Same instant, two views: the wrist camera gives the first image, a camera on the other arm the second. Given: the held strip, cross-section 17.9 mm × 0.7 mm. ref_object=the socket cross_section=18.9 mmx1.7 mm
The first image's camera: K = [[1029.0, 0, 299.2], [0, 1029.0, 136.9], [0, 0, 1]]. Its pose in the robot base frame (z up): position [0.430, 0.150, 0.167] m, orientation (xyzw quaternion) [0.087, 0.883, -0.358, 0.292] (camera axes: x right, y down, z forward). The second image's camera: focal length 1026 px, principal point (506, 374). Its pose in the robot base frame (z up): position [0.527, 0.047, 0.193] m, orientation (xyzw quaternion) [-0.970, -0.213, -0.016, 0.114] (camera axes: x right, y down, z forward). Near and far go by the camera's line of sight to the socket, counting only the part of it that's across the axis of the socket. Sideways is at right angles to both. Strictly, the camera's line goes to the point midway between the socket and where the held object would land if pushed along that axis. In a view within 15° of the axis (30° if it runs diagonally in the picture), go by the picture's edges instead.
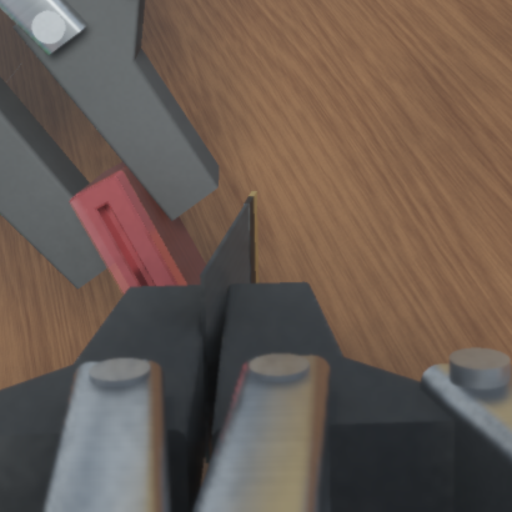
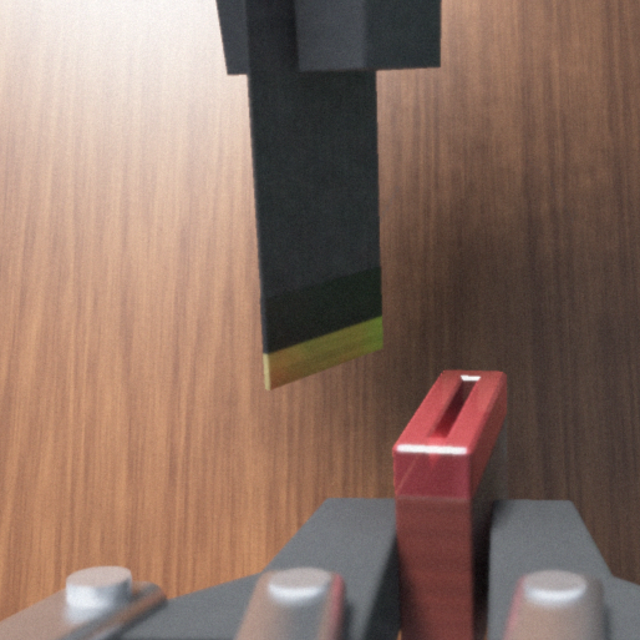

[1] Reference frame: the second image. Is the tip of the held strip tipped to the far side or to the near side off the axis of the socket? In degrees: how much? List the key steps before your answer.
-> If it were straight, the held strip would be seen about 73° from end-on
It's seen about 70° from end-on
Its rear end leans 73 - 70 = 3° to the near side, so its tip points to the far side
So: Far side, 3°

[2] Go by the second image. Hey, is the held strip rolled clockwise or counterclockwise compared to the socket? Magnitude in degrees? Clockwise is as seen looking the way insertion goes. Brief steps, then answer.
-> Across its tip, its midline runs from (267, 389) to (380, 347)
Matched to the socket, that would run from (302, 395) to (349, 342)
So it's rolled about 27° clockwise
So: Clockwise, 27°

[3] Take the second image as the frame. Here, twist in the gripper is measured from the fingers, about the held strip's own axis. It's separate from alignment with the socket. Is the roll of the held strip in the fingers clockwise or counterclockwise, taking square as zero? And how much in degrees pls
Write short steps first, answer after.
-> Across its tip, its midline runs from (267, 389) to (380, 347)
Square in the fingers, that would run from (268, 389) to (380, 347)
So it's rolled about 0°
So: 0°

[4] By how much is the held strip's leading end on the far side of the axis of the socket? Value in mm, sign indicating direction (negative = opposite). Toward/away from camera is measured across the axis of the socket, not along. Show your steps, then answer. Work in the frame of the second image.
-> The second image: tip at (327, 367), socket at (455, 404)
The first image: tip at (255, 255), socket at (135, 265)
Let g be the gap along the axis, d the offset away from the second image's camera, and s the offset to the right in the second image
s ≈ -13.6 mm
In the second image it looks 4.5 mm out along the axis: 0.94 g + 0.33 d + 0.02 s = 4.5
In the first image it looks 13.1 mm across the axis (right is positive): 0.97 d - 0.23 s = 13.1
Solving: g = 1.5 mm, d = 10.3 mm
So: 10.3

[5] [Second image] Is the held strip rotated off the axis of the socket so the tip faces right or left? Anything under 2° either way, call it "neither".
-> neither

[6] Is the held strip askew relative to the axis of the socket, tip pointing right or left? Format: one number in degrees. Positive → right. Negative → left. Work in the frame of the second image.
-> -1
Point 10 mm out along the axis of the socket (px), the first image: (122, 284)
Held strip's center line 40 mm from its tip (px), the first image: (216, 344)
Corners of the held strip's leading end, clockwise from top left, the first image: (251, 191), (256, 191), (259, 317), (254, 317)
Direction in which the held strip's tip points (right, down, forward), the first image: [0.06, -0.11, 0.99]
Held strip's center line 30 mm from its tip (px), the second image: (316, 92)
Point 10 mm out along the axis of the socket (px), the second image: (453, 312)
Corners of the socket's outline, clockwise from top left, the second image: (463, 377), (477, 377), (446, 437), (428, 436)
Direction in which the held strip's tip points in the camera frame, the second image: [-0.02, 0.94, 0.34]
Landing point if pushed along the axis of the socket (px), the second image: (328, 380)
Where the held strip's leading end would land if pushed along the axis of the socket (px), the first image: (256, 252)

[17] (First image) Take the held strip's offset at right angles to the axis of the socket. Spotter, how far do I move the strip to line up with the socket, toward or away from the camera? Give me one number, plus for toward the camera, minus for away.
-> -8.5 mm

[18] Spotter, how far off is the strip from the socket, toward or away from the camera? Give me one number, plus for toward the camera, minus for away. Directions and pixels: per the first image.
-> +8.5 mm
